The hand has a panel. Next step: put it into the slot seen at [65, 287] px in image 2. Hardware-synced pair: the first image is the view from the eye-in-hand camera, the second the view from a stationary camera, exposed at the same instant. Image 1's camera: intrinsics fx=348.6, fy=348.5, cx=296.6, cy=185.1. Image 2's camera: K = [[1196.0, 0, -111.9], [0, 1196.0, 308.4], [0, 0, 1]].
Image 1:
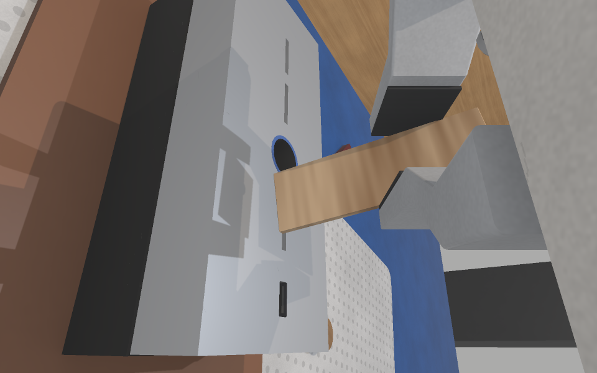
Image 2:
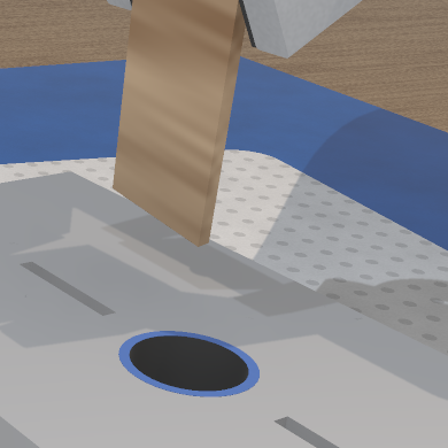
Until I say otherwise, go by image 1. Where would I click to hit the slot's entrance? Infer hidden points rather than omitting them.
(284, 222)
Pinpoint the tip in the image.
(277, 202)
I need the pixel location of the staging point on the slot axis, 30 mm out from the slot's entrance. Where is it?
(352, 208)
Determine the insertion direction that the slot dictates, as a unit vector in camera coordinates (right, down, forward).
[-0.85, 0.22, 0.48]
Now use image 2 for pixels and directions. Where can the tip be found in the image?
(158, 215)
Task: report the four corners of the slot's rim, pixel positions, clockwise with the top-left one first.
(18, 264), (32, 261), (116, 312), (102, 315)
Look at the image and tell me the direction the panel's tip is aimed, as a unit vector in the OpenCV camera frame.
[0.02, 0.80, 0.60]
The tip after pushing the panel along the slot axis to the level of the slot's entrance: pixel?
(150, 268)
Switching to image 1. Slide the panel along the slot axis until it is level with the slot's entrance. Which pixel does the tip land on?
(254, 208)
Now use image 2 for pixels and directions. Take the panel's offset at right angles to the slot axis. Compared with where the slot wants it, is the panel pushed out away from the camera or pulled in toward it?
Pushed out
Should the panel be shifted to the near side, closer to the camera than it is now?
Yes
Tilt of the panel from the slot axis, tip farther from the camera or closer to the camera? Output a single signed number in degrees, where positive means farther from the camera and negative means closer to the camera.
12
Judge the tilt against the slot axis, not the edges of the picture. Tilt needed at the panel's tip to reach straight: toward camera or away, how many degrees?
Toward, 12°
